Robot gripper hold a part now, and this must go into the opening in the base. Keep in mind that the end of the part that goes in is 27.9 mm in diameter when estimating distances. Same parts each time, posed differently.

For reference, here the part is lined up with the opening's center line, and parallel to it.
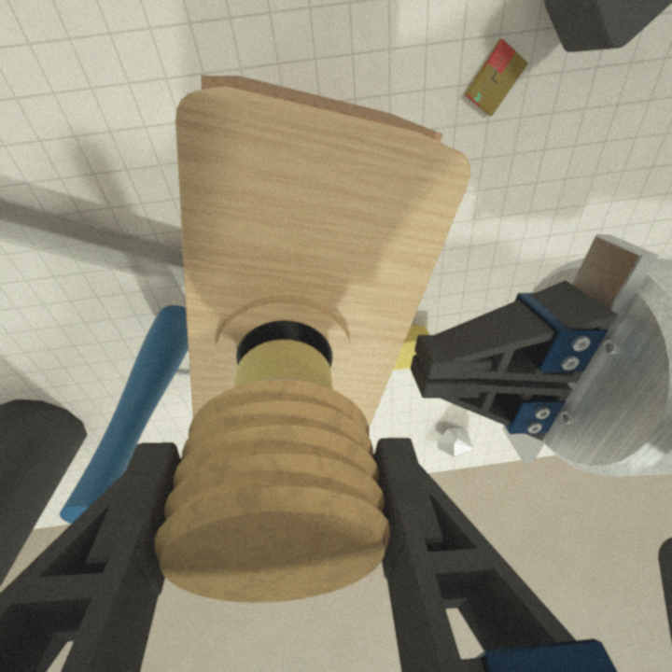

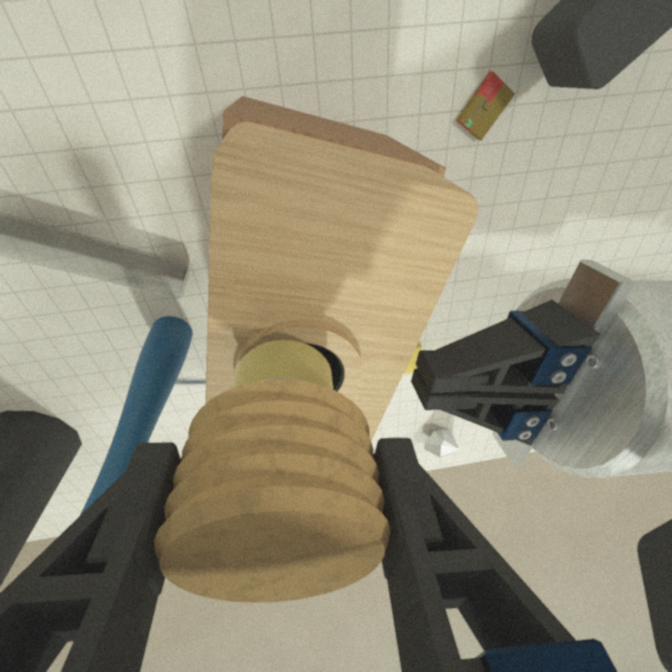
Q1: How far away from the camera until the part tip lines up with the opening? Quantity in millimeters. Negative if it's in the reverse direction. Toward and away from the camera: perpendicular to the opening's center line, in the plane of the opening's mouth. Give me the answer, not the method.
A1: 8.5

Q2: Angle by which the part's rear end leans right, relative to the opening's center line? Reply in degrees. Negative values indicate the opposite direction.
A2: -3

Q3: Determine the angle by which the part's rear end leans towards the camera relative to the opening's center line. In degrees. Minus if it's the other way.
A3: 0

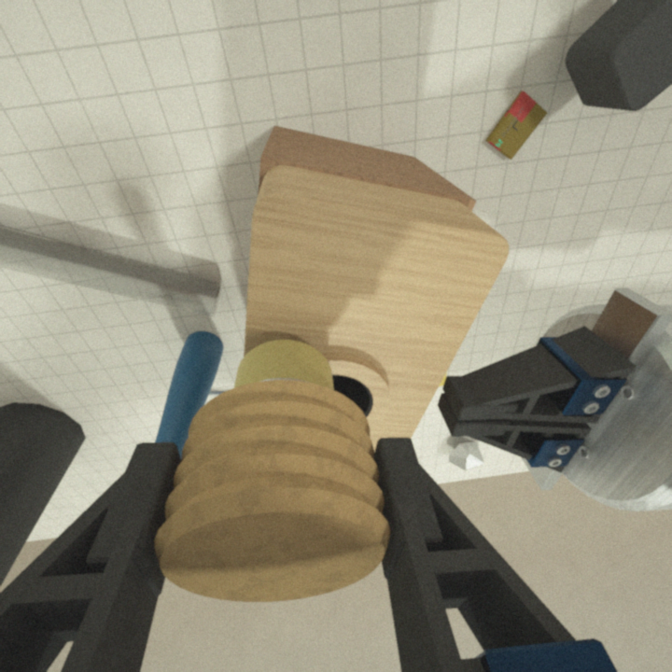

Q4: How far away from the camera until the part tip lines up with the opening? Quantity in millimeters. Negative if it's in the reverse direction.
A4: 18.9

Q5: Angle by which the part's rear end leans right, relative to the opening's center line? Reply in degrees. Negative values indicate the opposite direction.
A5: 0

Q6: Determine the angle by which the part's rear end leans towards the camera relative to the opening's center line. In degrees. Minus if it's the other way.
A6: 0

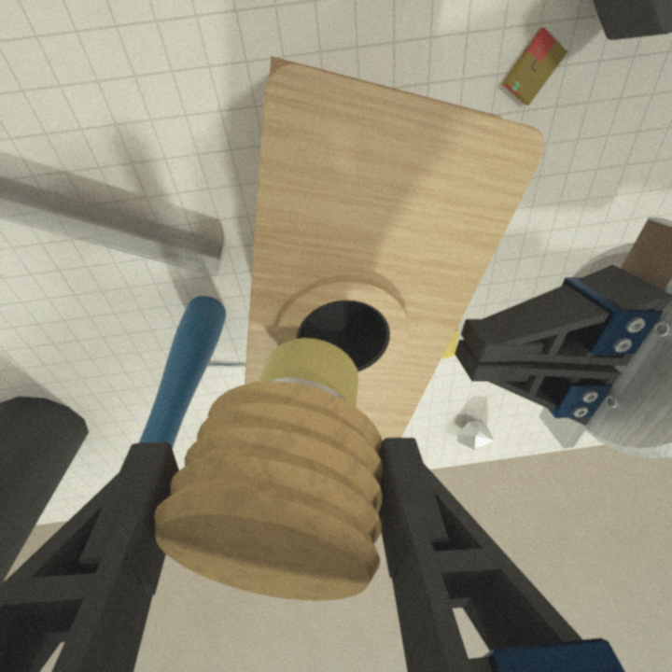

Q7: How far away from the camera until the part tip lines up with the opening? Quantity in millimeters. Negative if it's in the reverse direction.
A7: -2.6

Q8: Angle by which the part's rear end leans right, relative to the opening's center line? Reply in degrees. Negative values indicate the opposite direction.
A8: -13

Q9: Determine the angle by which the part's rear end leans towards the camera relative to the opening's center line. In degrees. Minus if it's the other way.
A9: -1
